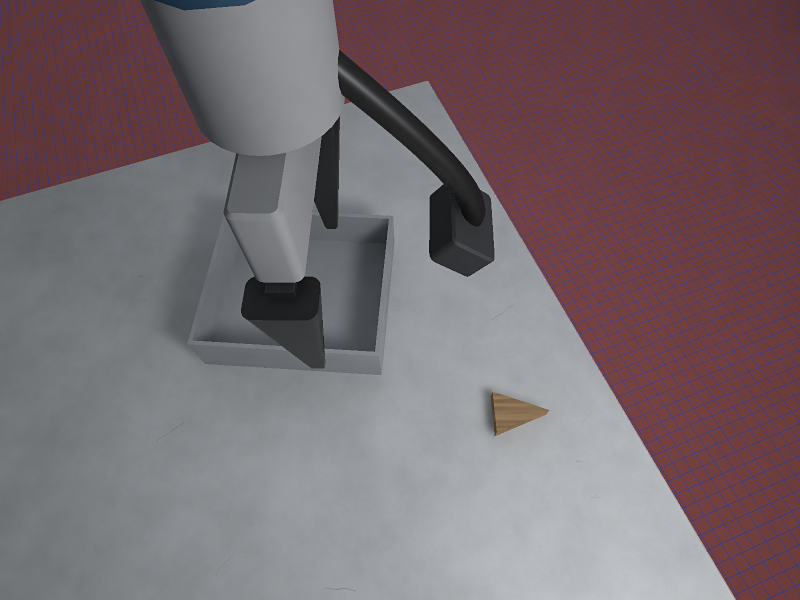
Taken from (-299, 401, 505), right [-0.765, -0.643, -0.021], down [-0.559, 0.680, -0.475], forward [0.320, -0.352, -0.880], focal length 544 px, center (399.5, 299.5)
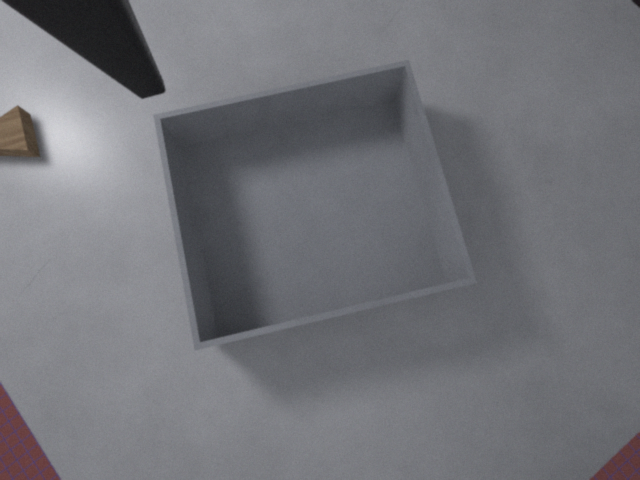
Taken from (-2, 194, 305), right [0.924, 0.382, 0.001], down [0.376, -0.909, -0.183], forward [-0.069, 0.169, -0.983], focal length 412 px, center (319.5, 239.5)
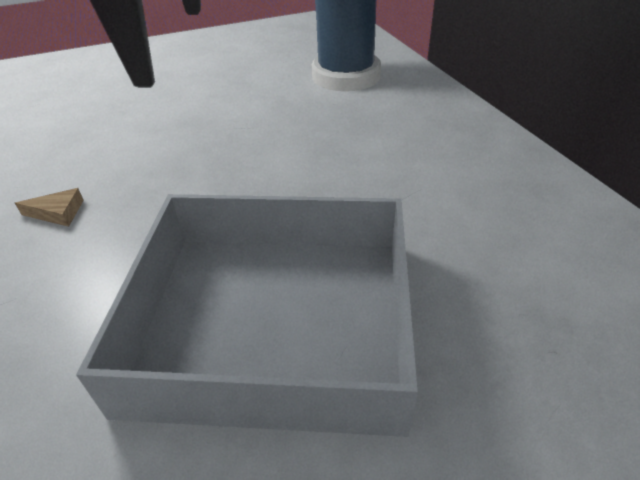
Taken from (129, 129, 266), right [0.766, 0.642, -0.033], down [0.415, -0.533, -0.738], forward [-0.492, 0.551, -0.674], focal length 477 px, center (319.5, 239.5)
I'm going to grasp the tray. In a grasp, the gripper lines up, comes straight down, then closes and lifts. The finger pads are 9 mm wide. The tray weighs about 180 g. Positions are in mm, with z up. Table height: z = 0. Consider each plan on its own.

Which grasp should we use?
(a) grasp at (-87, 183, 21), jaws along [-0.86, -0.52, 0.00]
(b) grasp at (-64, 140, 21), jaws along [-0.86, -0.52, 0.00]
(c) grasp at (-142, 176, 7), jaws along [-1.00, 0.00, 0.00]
(a)
